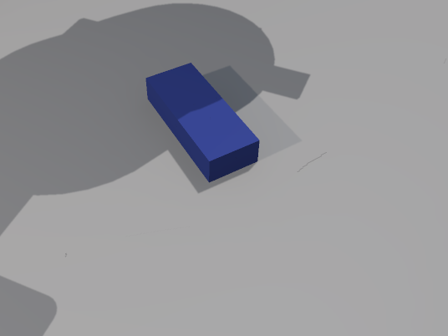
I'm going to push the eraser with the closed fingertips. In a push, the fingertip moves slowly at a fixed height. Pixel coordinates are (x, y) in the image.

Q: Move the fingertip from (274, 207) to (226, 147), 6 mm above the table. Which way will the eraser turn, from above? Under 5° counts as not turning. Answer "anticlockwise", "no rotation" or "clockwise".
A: no rotation

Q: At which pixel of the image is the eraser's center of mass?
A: (199, 118)
